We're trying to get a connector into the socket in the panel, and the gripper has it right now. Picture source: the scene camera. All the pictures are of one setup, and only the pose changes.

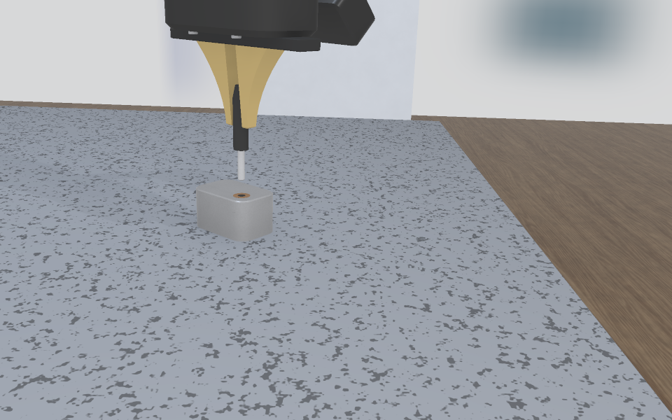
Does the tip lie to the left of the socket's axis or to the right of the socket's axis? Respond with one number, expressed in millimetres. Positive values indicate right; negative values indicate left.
0.0

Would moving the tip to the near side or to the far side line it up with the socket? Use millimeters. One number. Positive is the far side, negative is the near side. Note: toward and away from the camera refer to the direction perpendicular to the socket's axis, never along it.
0.0

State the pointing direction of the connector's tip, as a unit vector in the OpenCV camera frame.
[-0.03, 0.95, 0.31]

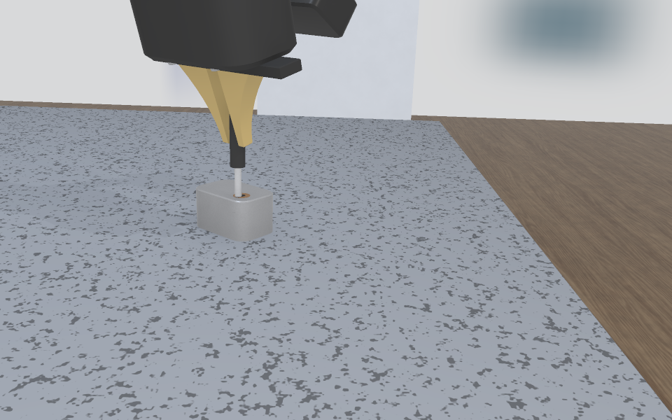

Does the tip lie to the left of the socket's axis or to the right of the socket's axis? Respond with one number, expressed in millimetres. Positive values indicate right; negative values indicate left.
-1.9

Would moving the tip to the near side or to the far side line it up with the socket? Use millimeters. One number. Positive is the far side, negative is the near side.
2.9

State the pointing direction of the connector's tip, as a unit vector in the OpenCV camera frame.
[-0.03, 0.95, 0.31]

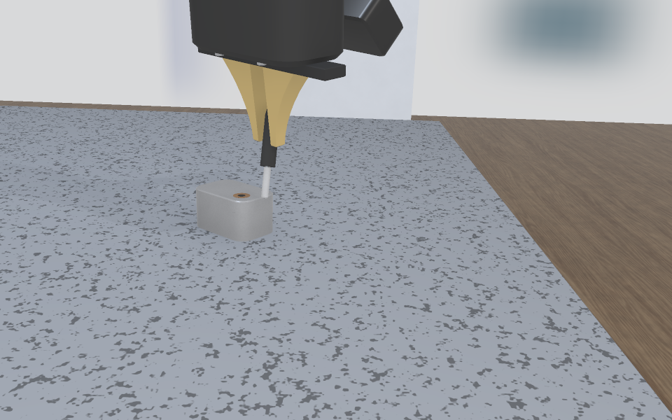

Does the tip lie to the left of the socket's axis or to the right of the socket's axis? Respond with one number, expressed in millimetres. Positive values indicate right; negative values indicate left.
13.0

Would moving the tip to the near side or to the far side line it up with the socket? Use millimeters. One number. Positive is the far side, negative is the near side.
11.0

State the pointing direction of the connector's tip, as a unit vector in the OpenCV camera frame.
[-0.10, 1.00, 0.00]

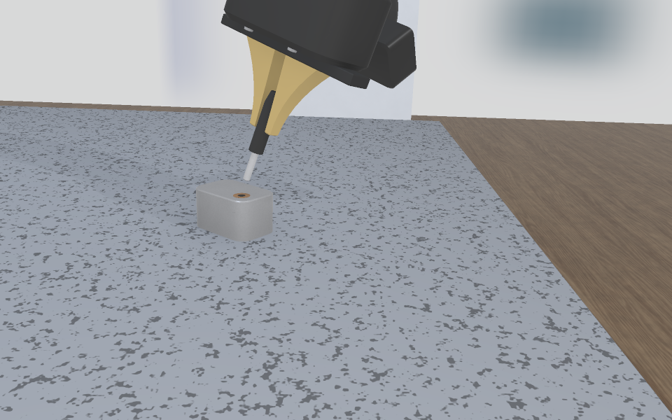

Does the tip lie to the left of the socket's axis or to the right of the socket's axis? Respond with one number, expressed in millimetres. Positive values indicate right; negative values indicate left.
2.7

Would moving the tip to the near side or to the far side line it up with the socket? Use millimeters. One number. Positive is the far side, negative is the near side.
-2.6

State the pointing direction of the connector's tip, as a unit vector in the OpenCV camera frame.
[-0.35, 0.89, 0.30]

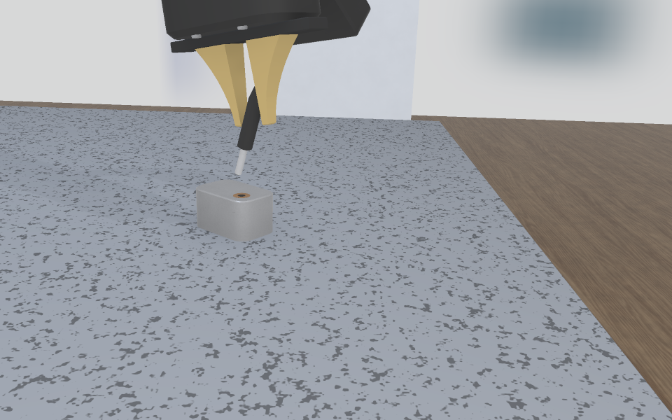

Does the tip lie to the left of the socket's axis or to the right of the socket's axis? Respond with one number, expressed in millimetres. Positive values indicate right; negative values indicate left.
-1.9

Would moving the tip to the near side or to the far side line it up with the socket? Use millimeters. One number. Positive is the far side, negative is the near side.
-1.9

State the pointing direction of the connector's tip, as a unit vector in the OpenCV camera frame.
[-0.29, 0.83, 0.49]

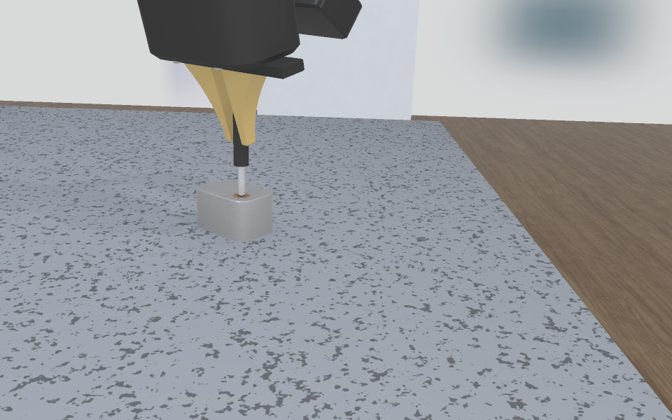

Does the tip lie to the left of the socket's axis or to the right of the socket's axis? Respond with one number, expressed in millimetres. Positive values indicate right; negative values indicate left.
0.0

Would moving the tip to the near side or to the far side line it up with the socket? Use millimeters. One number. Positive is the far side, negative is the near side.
-0.2

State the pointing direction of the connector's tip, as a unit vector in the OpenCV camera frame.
[-0.03, 0.95, 0.31]

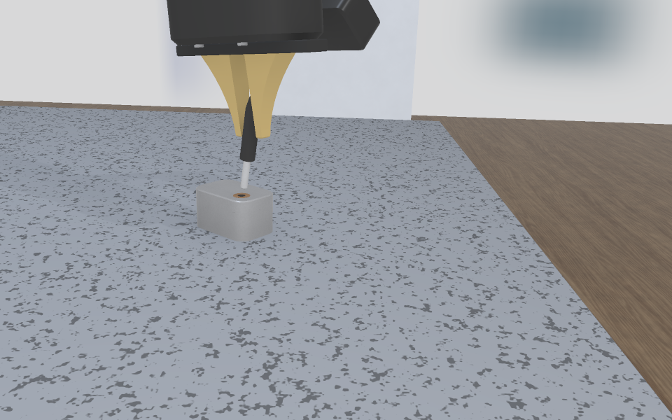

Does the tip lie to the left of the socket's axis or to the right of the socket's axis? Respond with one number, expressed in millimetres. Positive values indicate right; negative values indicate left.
1.3

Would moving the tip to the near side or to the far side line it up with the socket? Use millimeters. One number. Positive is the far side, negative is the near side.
2.4

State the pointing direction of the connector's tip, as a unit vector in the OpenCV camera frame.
[-0.17, 0.90, 0.41]

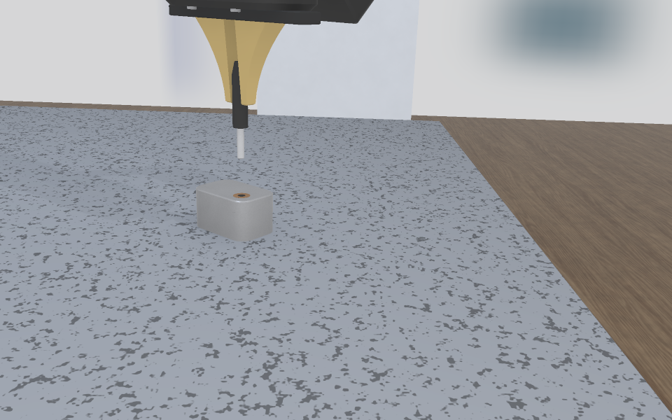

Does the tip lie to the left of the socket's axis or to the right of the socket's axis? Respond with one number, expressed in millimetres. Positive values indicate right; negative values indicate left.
-0.1

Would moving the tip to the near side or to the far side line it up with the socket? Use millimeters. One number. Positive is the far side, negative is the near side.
-0.2

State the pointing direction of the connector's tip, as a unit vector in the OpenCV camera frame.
[-0.03, 0.95, 0.31]
